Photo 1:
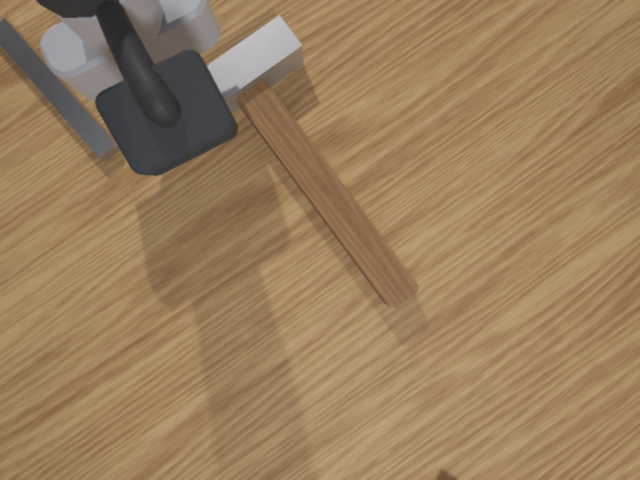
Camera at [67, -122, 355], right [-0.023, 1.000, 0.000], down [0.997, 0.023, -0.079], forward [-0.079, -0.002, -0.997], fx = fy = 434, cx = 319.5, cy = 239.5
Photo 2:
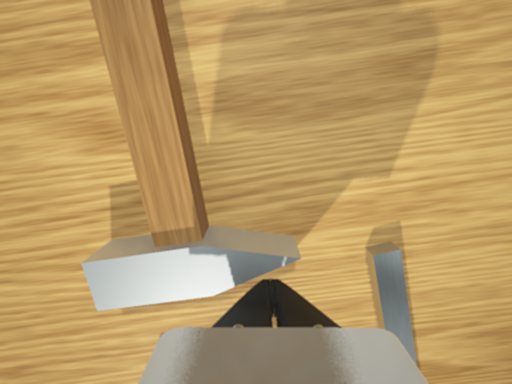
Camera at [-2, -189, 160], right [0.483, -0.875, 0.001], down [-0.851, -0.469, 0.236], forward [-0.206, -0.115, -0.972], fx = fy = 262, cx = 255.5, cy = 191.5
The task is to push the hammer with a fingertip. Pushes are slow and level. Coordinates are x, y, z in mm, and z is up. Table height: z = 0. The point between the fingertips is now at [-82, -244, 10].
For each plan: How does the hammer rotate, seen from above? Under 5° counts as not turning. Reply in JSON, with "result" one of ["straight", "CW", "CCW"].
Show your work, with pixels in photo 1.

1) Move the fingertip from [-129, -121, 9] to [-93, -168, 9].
Center of mass: [252, 86]
Path: [326, 38] to [268, 79]
The line of the push goes through the center of mass.
That leaves almost no lever to turn it.
Answer: {"result": "straight"}
